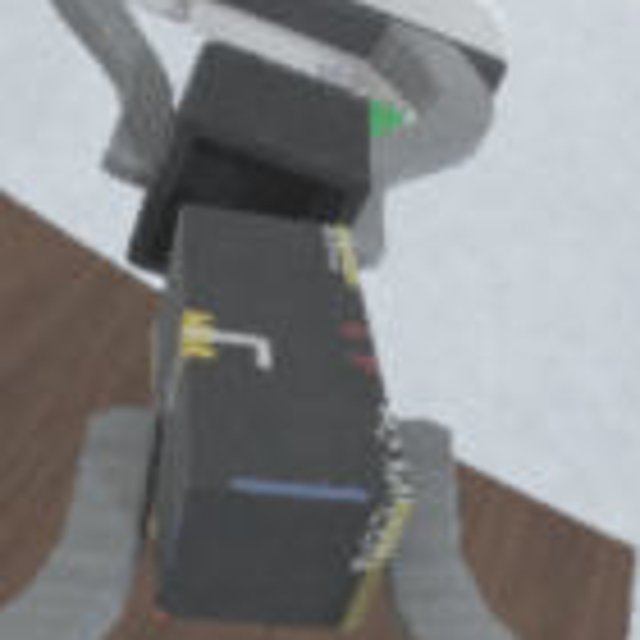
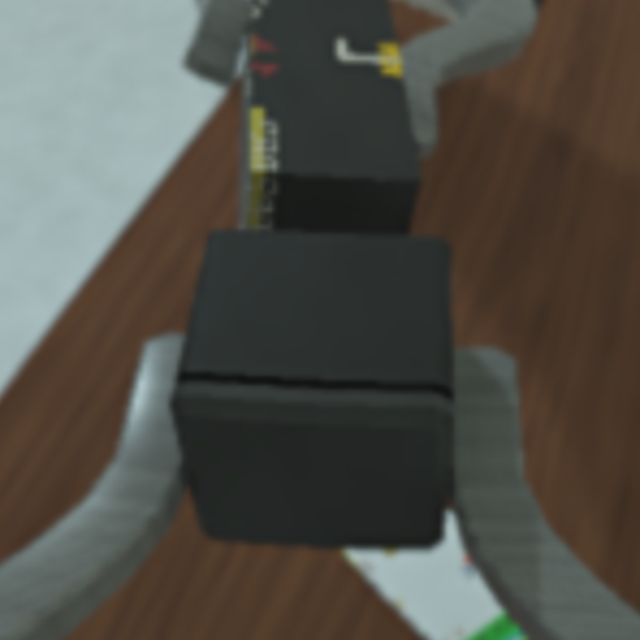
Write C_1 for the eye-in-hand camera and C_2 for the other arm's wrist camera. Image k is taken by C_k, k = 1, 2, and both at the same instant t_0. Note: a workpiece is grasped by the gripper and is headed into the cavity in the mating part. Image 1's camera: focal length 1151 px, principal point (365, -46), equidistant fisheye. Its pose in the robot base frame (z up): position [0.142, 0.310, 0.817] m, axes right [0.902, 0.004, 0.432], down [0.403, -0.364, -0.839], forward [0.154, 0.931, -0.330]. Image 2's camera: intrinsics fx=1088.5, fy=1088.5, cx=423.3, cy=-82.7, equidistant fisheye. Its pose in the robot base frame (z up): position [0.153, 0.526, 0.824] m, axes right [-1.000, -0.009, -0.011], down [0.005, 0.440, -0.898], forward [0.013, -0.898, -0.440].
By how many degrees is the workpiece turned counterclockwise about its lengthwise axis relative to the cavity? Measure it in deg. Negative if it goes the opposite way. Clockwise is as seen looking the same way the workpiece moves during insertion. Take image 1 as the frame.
8
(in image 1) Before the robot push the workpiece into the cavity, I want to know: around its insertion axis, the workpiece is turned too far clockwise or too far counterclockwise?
Too far counterclockwise
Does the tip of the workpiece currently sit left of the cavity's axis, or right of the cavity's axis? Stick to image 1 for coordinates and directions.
Right
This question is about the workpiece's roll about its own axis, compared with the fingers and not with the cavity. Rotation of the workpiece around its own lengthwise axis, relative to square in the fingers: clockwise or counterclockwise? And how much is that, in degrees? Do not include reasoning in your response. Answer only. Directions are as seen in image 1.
Clockwise, 14°
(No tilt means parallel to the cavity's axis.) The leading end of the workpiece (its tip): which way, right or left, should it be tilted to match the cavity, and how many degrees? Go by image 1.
Right, 8°
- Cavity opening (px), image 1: (244, 226)
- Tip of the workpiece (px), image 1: (248, 281)
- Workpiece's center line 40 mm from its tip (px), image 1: (273, 522)
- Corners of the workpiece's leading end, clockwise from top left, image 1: (183, 202), (347, 227), (308, 351), (154, 331)
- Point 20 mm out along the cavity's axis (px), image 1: (230, 317)
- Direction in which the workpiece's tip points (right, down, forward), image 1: [-0.14, -0.36, 0.92]
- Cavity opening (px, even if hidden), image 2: (331, 313)
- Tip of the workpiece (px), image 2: (327, 235)
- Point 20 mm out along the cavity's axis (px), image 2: (343, 200)
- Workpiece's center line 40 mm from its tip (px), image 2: (313, 47)
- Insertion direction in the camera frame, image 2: [-0.01, 0.46, -0.89]
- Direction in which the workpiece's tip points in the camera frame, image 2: [0.12, 0.49, -0.86]
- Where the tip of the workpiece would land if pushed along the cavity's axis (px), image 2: (319, 309)
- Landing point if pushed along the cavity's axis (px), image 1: (256, 226)
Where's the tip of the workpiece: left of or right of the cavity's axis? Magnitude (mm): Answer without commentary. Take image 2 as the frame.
Left, 1.5 mm
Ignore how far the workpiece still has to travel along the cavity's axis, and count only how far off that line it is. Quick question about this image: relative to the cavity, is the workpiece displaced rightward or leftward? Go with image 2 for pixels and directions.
It's displaced leftward.
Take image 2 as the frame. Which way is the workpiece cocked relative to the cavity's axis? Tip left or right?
Right
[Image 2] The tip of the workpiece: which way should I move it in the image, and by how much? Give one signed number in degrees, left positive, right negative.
8°
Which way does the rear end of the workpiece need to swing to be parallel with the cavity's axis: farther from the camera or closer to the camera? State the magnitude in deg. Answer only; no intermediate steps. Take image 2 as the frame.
Farther, 1°
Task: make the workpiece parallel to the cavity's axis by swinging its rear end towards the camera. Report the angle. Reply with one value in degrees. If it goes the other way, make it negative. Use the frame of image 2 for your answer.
-1
